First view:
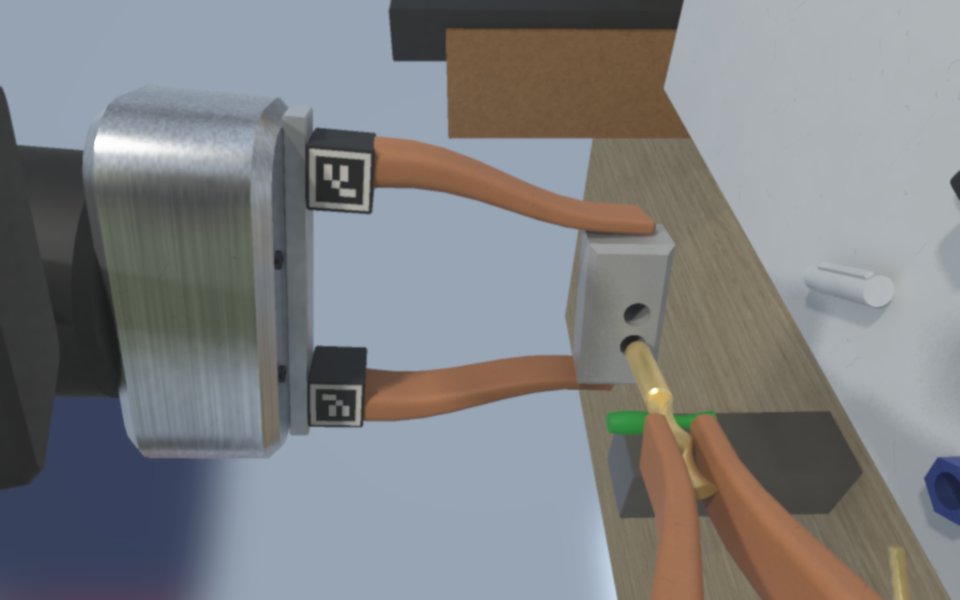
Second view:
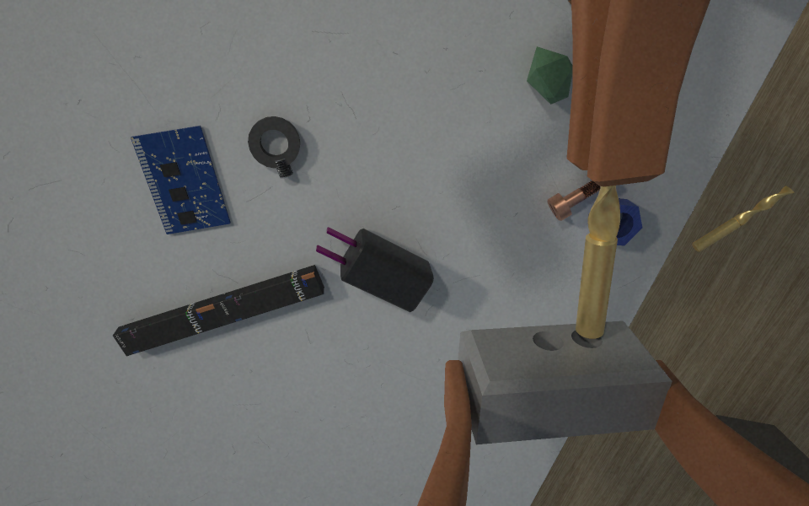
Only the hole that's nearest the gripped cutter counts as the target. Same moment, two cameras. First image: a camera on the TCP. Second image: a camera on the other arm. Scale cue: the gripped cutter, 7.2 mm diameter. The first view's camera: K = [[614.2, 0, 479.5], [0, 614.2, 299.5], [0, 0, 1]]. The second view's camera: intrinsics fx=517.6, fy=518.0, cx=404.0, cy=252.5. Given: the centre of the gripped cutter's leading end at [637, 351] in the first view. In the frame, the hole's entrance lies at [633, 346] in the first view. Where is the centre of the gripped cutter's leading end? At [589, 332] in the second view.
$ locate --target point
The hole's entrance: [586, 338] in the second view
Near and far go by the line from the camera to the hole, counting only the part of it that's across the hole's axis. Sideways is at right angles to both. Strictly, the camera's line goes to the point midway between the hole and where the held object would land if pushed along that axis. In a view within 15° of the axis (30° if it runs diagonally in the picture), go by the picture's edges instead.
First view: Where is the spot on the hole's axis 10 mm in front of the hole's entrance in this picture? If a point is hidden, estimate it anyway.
[639, 364]
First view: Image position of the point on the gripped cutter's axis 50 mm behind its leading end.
[680, 448]
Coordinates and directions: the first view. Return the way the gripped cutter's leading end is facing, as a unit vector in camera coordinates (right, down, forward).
[0.04, -0.37, 0.93]
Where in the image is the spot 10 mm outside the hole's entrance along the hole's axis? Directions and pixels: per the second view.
[594, 307]
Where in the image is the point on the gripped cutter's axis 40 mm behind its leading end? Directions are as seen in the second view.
[606, 195]
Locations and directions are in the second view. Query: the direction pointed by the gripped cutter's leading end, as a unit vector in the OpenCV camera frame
[0.08, 0.86, 0.50]
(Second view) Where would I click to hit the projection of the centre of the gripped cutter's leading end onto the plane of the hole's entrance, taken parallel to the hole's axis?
[588, 335]
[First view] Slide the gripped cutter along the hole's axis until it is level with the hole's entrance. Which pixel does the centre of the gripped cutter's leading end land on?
[636, 348]
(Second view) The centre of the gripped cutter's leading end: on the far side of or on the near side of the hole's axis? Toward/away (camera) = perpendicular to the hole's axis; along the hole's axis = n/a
Far side
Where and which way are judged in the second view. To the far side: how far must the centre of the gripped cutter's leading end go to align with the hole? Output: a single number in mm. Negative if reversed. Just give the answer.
-1.5
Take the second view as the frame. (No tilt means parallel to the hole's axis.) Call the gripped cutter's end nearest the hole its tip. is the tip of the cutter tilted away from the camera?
yes
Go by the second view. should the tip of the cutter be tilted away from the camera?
no
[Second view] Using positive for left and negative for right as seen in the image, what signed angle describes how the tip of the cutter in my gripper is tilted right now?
-5°
